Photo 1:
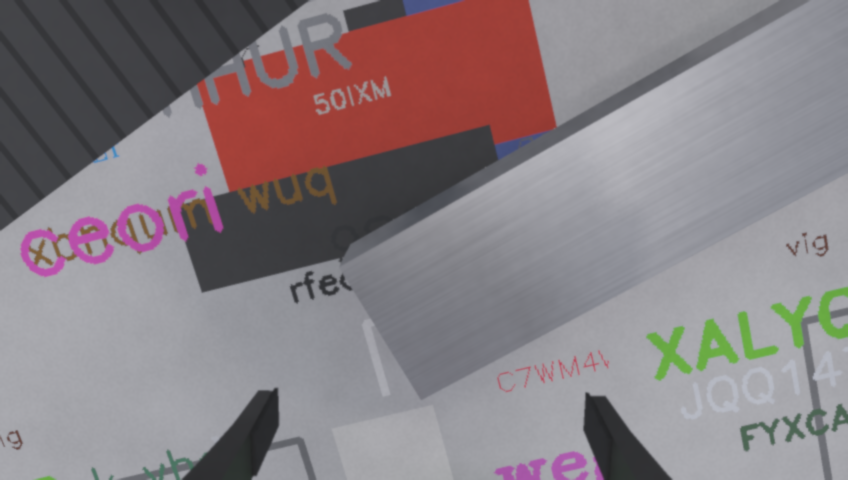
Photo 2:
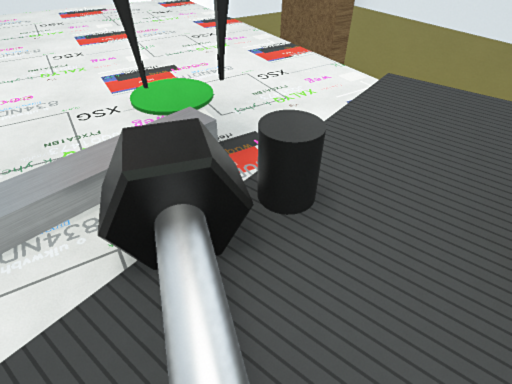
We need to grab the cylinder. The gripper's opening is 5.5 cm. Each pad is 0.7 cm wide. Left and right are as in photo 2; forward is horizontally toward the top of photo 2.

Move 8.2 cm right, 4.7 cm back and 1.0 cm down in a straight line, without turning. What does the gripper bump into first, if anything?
Nothing
